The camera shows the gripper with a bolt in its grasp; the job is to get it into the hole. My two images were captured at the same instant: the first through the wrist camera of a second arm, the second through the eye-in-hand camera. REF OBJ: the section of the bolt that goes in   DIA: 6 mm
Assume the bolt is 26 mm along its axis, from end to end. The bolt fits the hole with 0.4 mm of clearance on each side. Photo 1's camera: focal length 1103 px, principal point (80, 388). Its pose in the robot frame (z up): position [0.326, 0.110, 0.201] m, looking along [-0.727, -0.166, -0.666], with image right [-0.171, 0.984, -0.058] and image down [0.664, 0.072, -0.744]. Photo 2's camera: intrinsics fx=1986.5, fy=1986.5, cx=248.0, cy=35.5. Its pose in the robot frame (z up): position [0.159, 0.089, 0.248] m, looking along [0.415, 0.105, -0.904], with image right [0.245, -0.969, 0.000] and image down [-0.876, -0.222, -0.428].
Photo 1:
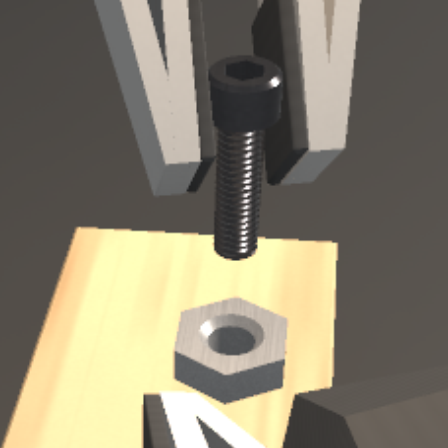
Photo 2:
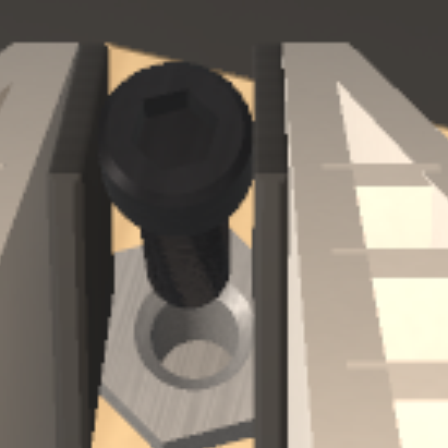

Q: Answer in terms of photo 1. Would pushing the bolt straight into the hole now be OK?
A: Yes. It's lined up and straight, so slide it straight in.

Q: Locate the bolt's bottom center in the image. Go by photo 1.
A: (235, 248)

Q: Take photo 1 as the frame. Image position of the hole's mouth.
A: (231, 334)

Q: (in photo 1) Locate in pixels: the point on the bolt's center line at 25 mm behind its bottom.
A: (244, 75)

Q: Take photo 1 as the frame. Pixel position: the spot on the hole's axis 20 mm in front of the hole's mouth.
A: (236, 216)

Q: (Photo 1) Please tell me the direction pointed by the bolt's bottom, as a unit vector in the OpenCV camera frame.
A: [0.05, 0.74, 0.67]

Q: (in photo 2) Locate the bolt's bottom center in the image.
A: (189, 270)

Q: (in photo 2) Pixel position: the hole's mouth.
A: (194, 330)

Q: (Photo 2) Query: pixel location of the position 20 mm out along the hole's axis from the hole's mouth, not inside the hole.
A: (187, 244)

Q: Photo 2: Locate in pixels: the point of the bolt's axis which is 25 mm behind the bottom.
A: (175, 133)

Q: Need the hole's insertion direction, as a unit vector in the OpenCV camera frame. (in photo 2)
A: [0.00, 0.43, 0.90]

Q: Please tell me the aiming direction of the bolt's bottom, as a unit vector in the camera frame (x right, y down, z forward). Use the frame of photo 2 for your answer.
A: [0.01, 0.43, 0.90]

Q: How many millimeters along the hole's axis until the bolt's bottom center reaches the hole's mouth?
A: 14.8 mm

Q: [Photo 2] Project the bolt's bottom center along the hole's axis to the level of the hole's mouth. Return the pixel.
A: (194, 331)

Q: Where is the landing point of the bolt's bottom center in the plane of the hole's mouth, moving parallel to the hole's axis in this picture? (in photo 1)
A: (231, 333)
